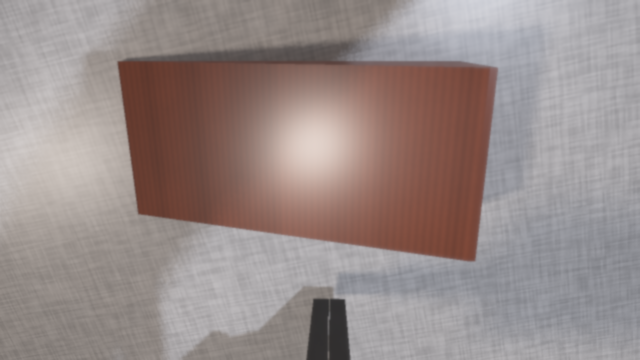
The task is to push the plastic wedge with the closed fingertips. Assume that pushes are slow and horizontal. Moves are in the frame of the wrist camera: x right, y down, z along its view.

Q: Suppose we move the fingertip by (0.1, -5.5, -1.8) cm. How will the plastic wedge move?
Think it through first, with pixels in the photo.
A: The push goes from (329, 307) to (334, 155).
In the photo, it goes mostly up.
The center of mass is at (335, 149).
The push's line passes through the center of mass.
Pushing up, through the center of mass, slides it with almost no turn.
Answer: It slides along with almost no turn.
